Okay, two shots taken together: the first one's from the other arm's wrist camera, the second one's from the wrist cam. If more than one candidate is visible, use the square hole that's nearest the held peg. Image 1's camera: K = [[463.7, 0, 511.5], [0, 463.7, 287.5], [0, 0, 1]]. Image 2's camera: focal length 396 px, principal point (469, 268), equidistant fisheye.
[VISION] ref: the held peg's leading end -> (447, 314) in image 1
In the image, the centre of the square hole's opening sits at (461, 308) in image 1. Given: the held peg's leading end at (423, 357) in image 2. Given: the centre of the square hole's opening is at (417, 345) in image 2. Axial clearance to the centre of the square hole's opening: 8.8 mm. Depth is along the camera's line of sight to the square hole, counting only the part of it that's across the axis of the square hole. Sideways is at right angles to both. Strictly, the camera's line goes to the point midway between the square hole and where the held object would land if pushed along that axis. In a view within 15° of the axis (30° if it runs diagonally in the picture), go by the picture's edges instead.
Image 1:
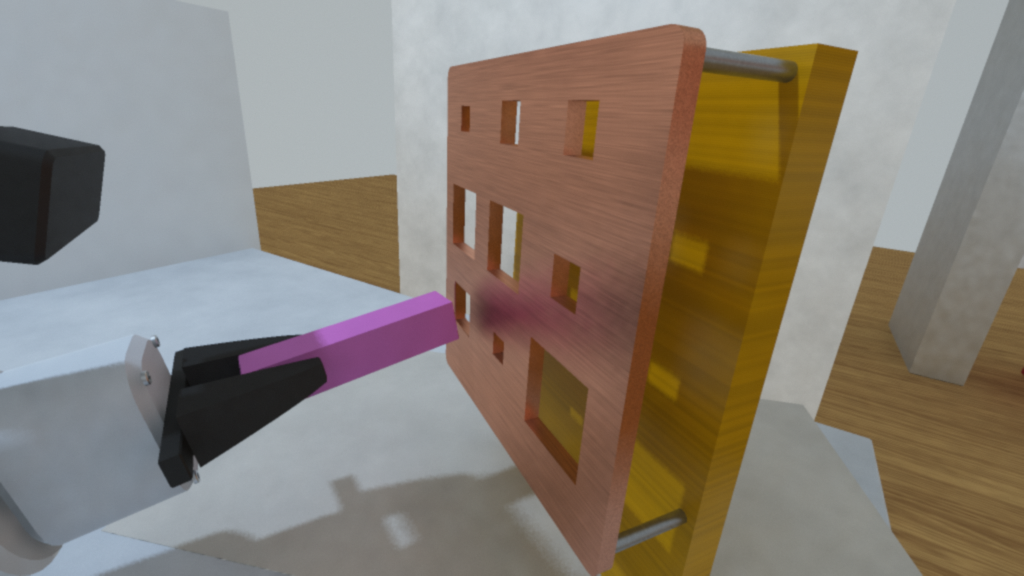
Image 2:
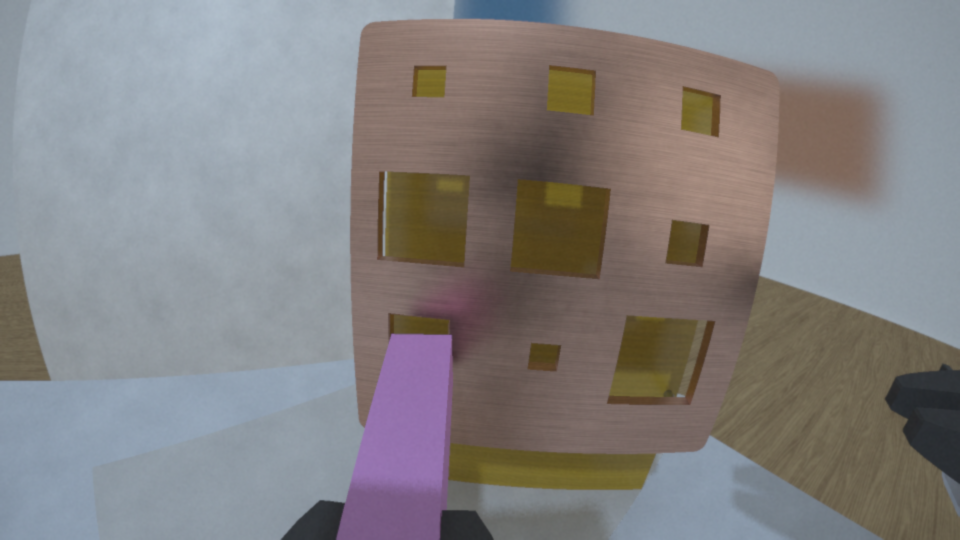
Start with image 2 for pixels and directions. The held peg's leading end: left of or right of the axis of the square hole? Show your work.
Tip at (423, 357), square hole at (417, 345)
Gap along the axis ≈ 8.8 mm
Pushed straight in, it lands at (428, 346)
Its miss has a component of 10.3 px right
Scale that way ≈ 2.81 px/mm
Offset = 10.3 / 2.81 = 3.7 mm
So: Right

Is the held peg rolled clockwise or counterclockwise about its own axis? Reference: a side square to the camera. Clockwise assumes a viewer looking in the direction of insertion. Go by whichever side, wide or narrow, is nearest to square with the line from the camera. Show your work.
Across its tip, its midline runs from (396, 357) to (451, 358)
Square to the camera, that would run from (395, 353) to (450, 362)
So it's rolled about 11° counterclockwise
So: Counterclockwise

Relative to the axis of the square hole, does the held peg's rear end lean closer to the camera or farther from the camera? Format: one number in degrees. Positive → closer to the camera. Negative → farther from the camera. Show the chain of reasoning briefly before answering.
Tip at (423, 357)
50 mm back along its center line: (404, 481)
If it were straight, that would be at (378, 454)
The difference has a component of 16.0 px farther from the camera
At about 2.81 px/mm, that's 16.0 / 2.81 = 5.7 mm
Its rear end leans asin(5.7 / 50) = 7° that way, so its tip points closer to the camera
So: -7

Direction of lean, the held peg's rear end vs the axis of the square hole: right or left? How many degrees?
10 degrees right
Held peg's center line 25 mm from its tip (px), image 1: (398, 331)
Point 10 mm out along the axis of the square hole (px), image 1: (442, 311)
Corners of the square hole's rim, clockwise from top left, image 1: (455, 281), (469, 296), (468, 336), (454, 319)
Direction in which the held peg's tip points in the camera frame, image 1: [0.84, -0.30, 0.45]
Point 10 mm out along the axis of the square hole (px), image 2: (411, 357)
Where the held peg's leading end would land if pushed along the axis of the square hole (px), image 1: (464, 311)
